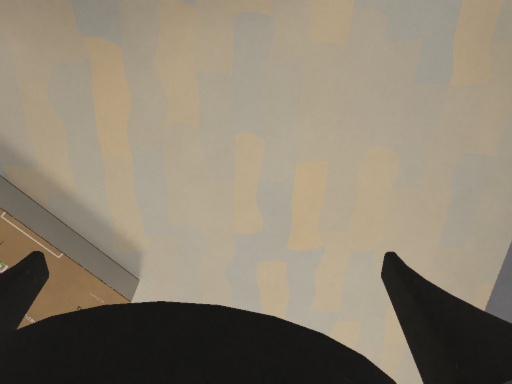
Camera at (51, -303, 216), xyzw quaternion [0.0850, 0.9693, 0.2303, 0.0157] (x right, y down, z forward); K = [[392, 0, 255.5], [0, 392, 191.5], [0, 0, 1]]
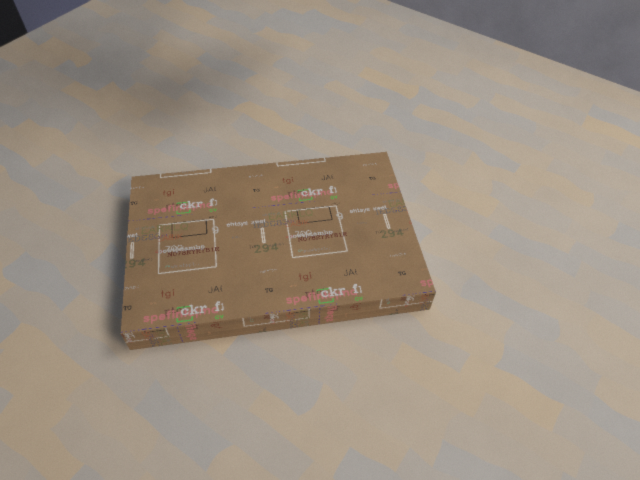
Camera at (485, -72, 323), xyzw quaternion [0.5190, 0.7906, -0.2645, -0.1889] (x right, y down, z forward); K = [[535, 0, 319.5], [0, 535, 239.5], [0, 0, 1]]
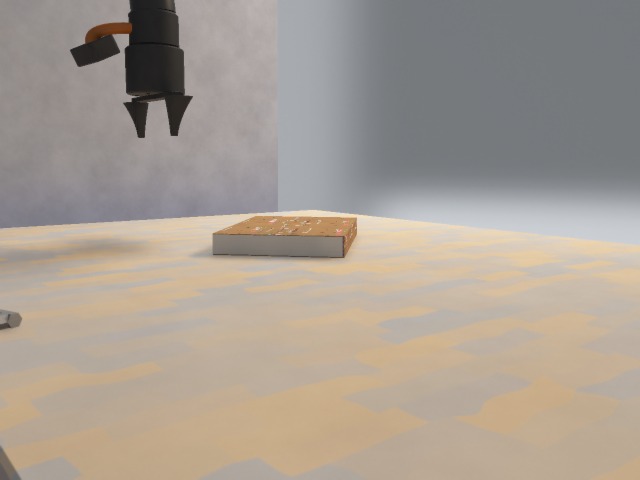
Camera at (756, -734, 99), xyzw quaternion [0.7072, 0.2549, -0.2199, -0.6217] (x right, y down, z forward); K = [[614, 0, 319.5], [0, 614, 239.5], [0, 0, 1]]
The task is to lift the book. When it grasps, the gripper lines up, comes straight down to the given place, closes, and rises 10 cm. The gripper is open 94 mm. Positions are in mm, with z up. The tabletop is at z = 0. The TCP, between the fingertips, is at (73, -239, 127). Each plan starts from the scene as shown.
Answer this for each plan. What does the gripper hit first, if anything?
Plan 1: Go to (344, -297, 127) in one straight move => Nothing
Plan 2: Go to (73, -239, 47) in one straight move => Nothing
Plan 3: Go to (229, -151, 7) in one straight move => The book
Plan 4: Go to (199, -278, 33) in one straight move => Nothing
